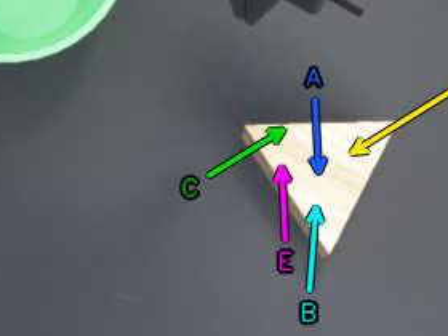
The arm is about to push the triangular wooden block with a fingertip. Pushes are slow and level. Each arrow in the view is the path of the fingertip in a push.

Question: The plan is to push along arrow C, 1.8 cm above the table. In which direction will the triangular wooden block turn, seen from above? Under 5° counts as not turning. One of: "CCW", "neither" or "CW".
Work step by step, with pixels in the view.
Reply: The push goes from [209, 175] to [283, 130].
In the view, it goes mostly right.
The center of mass is at [319, 171]. Projected to the push's height, it's at [322, 168].
The push's line passes above the center of mass.
Pushing right, above the center of mass, turns it clockwise.
Answer: CW
